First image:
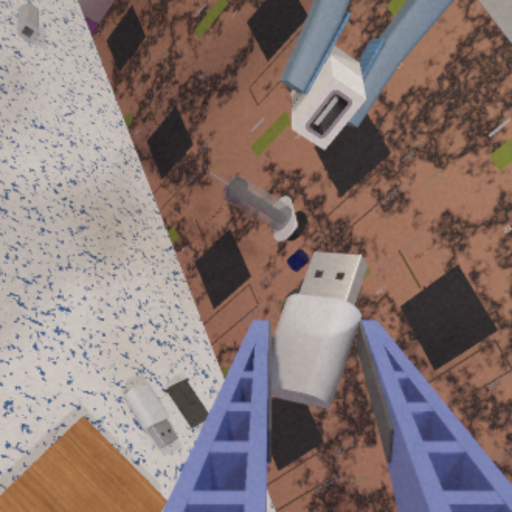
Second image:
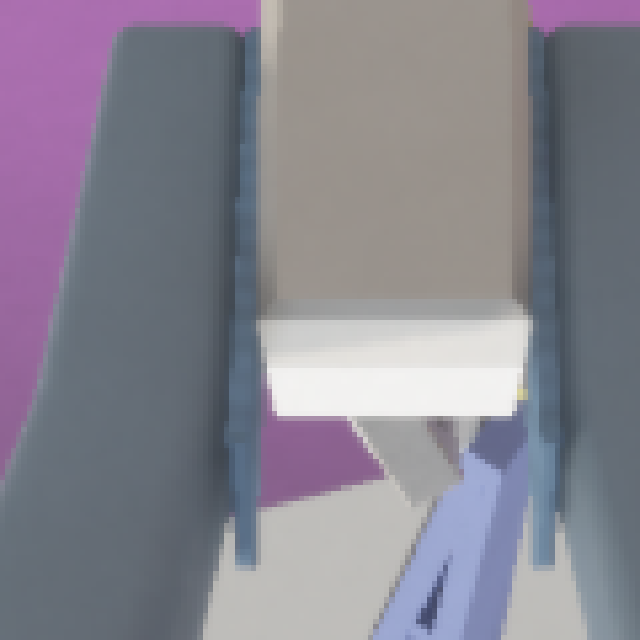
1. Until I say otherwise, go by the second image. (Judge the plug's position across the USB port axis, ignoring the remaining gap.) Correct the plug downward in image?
Yes

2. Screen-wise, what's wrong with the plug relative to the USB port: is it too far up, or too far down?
It's too far up on the screen.

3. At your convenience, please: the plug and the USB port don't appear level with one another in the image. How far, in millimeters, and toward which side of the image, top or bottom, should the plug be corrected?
Toward the bottom, 0.7 mm

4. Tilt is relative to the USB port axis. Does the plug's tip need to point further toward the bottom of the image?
No
